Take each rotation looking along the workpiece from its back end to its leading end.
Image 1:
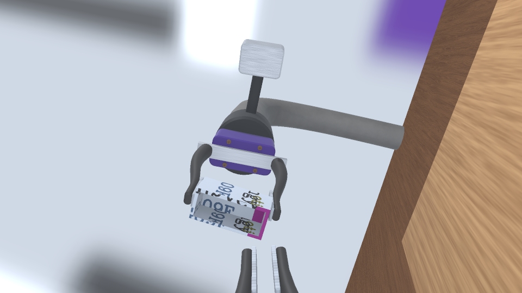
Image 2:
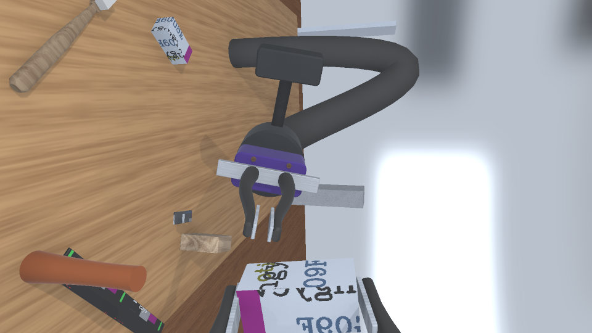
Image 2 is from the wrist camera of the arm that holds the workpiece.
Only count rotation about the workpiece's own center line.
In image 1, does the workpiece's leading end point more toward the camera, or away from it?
Toward
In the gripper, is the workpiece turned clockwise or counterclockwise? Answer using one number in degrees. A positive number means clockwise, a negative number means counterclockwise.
-4
